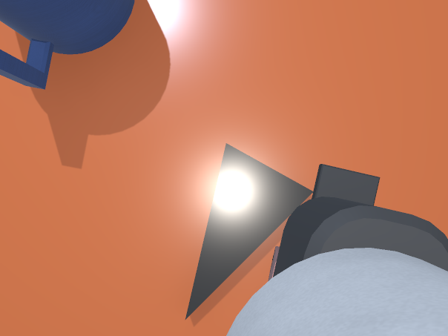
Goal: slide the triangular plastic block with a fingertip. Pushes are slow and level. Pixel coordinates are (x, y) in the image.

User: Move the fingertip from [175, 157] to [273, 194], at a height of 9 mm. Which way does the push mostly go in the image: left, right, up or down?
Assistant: right

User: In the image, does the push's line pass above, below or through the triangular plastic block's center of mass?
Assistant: Above it

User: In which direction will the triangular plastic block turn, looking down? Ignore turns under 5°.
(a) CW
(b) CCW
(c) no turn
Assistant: a
